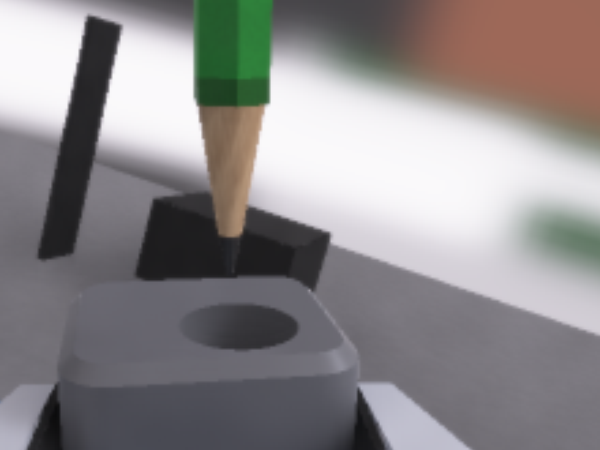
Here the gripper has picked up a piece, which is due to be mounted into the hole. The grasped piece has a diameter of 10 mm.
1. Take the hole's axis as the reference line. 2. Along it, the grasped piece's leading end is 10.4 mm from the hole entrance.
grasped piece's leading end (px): (229, 274)
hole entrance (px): (238, 324)
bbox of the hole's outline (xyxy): [178, 303, 298, 349]
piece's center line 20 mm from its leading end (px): (231, 121)
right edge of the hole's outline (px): (298, 325)
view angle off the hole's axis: 68°
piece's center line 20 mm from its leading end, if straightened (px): (230, 121)
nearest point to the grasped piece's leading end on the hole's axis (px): (239, 257)
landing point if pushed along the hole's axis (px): (228, 347)
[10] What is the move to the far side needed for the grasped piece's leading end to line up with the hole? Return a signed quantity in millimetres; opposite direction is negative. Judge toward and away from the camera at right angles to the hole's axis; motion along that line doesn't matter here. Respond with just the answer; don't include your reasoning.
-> 8.0
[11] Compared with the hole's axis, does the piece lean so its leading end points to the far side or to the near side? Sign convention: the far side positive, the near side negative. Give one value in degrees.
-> 0
